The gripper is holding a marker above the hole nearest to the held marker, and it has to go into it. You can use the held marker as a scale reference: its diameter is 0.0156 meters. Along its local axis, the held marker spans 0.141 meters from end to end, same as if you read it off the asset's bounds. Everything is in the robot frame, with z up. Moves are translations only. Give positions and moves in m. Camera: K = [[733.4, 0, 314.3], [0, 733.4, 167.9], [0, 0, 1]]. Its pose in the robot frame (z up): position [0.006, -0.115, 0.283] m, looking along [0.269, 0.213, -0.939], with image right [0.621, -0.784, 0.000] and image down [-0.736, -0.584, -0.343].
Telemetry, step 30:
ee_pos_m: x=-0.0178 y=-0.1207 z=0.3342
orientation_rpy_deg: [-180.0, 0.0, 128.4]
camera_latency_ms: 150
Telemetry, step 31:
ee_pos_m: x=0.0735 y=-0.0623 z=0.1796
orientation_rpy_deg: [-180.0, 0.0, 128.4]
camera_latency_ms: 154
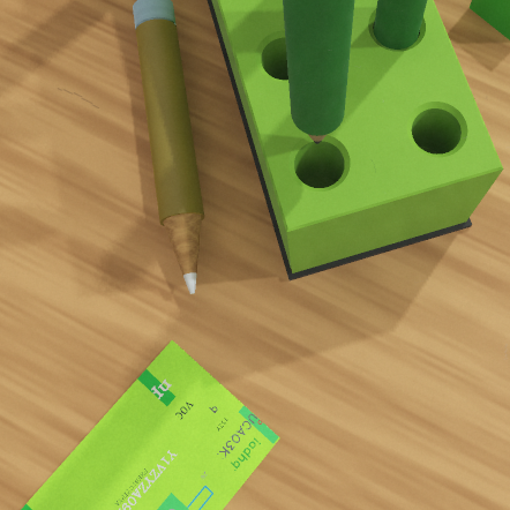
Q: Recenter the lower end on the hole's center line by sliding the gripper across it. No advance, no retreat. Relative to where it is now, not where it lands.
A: x=-0.0051 y=-0.0048 z=0.0000

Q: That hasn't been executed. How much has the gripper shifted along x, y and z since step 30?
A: x=0.0913 y=0.0584 z=-0.1546
